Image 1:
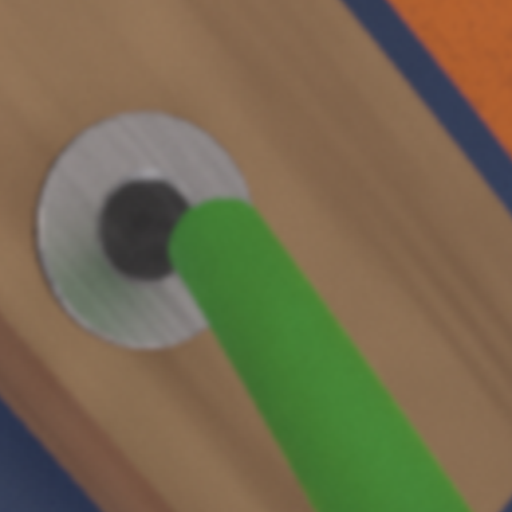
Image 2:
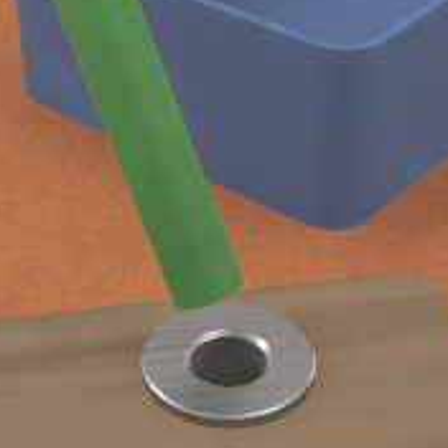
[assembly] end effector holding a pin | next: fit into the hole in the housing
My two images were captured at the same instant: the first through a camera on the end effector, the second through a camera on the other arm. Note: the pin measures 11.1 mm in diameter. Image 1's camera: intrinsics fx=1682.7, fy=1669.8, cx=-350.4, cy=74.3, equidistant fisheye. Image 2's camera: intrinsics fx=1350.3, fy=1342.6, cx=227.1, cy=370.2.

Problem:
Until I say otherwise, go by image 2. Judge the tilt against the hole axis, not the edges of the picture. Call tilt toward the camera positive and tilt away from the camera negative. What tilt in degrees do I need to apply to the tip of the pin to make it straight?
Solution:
-21°
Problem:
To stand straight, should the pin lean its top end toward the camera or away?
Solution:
toward
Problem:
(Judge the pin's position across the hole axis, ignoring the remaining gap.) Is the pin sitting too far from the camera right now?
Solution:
No
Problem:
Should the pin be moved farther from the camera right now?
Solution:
Yes
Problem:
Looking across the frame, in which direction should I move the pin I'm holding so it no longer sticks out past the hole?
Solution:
To the right.
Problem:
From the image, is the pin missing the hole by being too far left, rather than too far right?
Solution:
Yes
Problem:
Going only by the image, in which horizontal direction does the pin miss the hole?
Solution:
Leftward
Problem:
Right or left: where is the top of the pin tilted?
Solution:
left
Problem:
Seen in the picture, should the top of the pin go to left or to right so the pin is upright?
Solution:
right
